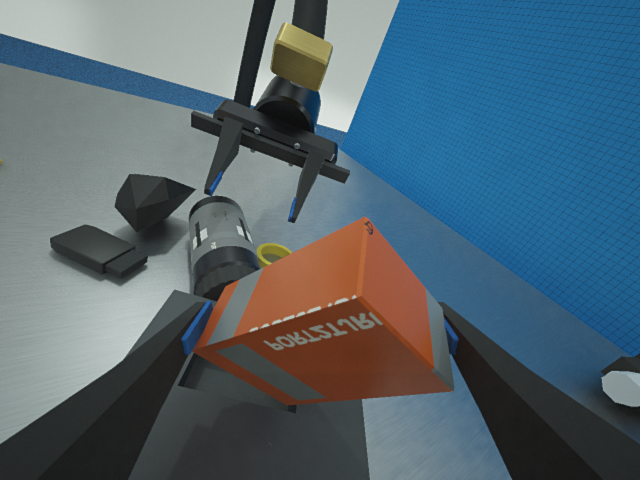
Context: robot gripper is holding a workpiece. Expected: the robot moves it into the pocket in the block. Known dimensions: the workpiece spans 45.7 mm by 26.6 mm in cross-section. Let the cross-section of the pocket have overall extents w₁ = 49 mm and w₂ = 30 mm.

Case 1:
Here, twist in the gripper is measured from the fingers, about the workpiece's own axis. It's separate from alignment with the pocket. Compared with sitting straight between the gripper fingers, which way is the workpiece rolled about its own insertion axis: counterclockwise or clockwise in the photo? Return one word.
clockwise

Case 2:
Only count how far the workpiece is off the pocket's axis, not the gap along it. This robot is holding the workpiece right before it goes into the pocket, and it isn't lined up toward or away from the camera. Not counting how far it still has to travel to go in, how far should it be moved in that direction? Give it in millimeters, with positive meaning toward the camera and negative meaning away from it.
-6 mm

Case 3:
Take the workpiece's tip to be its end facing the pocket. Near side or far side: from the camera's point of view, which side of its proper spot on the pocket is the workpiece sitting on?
Near side

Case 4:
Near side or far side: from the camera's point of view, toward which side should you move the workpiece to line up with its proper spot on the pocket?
Far side

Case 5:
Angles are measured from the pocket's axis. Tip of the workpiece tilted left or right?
Left

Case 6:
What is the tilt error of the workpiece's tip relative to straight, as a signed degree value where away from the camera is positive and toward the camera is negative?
+14°

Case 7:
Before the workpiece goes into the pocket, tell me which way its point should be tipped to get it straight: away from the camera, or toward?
Toward

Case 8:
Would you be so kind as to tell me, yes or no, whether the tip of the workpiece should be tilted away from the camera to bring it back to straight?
No
